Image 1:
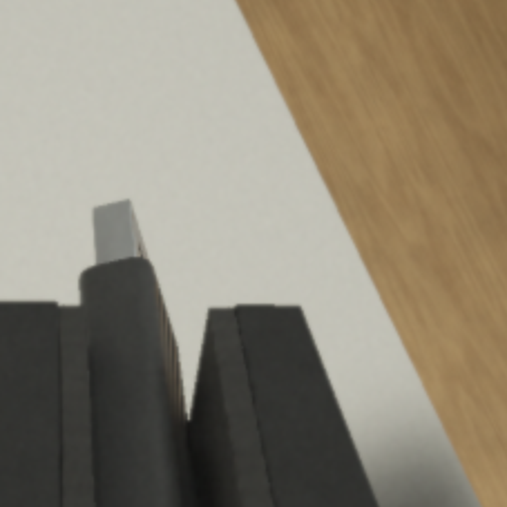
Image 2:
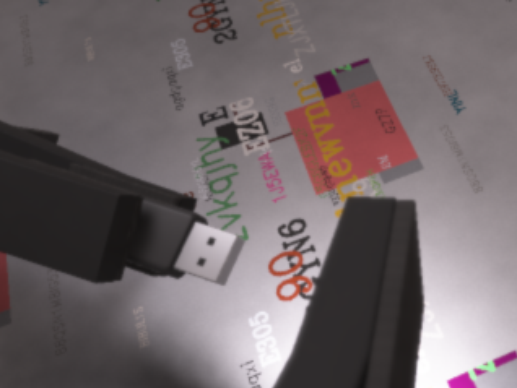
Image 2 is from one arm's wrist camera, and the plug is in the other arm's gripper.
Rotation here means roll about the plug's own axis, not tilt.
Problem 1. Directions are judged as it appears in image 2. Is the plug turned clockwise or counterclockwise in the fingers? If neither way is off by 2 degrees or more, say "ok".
Clockwise
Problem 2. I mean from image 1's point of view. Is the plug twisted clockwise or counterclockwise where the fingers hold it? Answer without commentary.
Counterclockwise
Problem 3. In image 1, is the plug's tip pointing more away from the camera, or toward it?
Away
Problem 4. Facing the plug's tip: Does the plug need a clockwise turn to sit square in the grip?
No
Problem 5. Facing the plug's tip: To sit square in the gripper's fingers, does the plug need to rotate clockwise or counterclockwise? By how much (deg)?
18.1 degrees counterclockwise
